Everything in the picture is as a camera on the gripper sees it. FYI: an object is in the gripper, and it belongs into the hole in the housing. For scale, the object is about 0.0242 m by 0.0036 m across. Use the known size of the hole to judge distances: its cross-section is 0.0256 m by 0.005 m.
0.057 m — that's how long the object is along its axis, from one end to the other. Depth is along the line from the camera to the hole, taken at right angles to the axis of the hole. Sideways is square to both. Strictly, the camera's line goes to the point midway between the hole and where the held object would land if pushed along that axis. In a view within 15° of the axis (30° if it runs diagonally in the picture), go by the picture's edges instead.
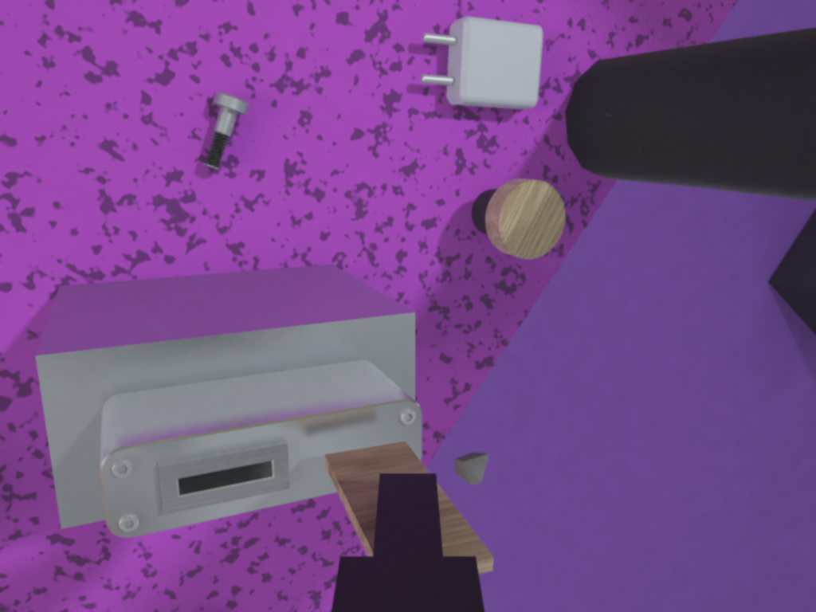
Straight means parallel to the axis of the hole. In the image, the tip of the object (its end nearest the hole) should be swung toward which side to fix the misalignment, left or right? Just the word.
left
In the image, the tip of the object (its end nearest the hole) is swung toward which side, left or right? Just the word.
right
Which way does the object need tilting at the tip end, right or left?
Left
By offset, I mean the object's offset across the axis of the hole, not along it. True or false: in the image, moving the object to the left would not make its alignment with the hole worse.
True
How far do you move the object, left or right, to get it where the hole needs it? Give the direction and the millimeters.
37 mm left
